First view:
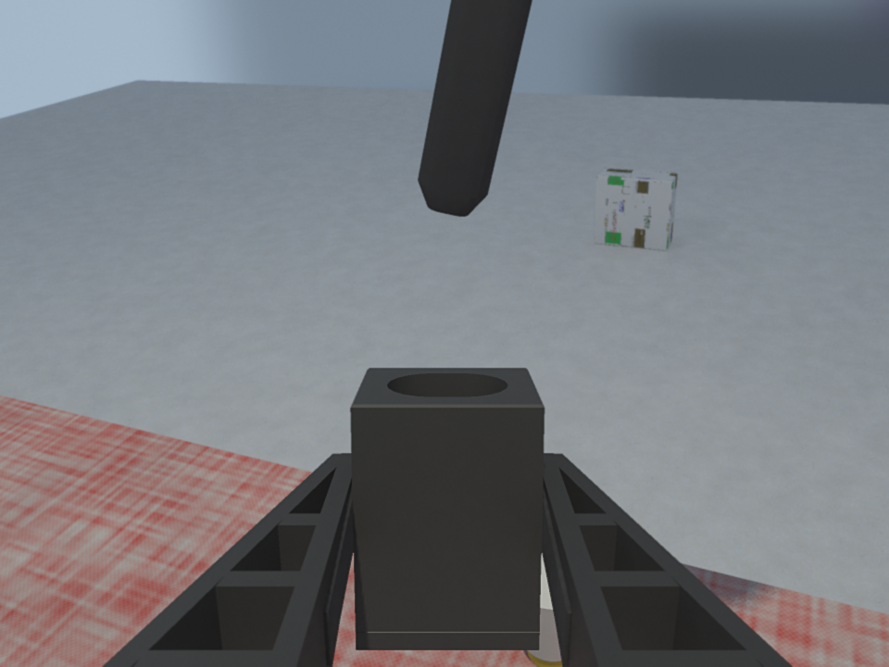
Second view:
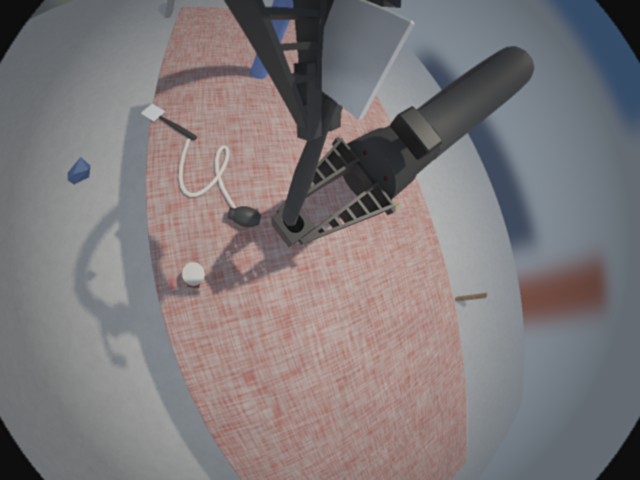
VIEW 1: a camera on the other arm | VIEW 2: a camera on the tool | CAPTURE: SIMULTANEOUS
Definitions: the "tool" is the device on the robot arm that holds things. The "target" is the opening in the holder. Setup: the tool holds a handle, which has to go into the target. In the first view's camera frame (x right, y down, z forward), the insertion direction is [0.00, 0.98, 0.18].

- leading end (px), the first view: (448, 210)
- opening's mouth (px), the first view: (447, 384)
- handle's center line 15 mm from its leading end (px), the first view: (466, 119)
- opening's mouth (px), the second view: (293, 222)
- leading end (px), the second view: (287, 221)
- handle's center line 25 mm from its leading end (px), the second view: (294, 201)
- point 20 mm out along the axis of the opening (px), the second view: (296, 216)
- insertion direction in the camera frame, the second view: [-0.20, 0.11, 0.97]
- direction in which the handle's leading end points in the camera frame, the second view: [-0.28, 0.42, 0.86]
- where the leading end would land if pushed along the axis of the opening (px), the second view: (285, 227)
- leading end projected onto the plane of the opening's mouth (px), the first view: (448, 372)
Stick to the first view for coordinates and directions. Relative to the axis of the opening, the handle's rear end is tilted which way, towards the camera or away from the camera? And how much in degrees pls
16.2° towards
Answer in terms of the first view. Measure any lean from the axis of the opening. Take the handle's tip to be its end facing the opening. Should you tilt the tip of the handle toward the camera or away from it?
toward
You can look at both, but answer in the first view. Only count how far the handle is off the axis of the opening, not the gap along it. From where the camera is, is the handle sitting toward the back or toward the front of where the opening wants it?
back
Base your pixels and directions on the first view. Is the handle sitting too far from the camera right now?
Yes
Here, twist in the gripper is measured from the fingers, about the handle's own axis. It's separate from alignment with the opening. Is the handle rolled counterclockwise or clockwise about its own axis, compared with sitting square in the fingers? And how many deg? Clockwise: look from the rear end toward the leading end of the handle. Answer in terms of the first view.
8.1° clockwise
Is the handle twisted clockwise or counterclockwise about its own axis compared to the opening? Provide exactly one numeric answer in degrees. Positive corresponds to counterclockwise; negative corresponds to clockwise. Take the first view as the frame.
-2.8
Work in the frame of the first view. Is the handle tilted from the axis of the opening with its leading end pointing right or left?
left
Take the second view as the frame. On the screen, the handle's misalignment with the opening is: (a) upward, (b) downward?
(b) downward
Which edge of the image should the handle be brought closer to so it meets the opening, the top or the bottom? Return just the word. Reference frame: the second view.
top
